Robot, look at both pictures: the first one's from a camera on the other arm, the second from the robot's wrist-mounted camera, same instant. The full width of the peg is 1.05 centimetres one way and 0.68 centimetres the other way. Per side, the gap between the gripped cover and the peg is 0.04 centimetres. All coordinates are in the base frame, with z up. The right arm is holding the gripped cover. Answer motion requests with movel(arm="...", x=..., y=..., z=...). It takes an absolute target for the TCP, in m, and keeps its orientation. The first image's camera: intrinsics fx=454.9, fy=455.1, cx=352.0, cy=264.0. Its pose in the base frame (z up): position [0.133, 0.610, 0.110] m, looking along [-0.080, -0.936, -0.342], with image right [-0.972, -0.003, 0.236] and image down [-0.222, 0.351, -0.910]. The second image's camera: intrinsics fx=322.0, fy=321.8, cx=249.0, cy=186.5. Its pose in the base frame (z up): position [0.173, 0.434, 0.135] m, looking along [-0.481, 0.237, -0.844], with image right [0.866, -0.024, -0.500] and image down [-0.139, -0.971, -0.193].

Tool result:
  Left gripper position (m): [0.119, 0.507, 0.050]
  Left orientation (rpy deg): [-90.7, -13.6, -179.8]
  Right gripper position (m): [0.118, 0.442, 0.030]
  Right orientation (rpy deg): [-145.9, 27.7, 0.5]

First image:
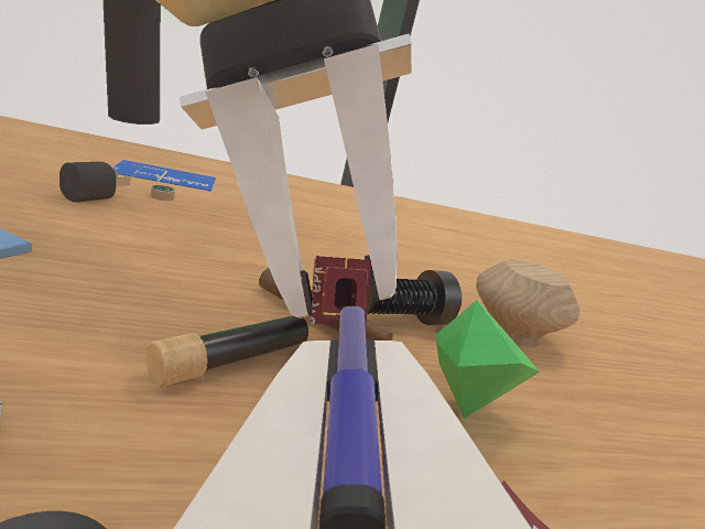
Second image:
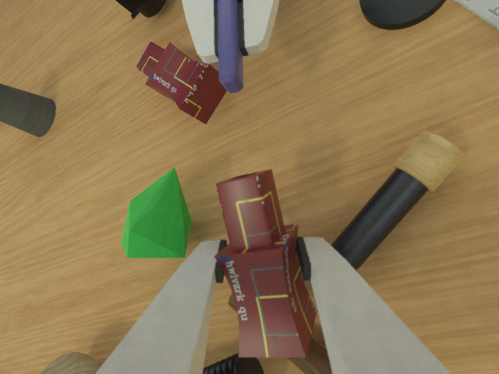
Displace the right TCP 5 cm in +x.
movel(arm="right", x=0.168, y=0.442, z=0.030)

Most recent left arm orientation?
[-90.7, -13.6, -179.8]

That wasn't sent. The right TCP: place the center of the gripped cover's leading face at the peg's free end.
movel(arm="right", x=0.117, y=0.472, z=0.036)
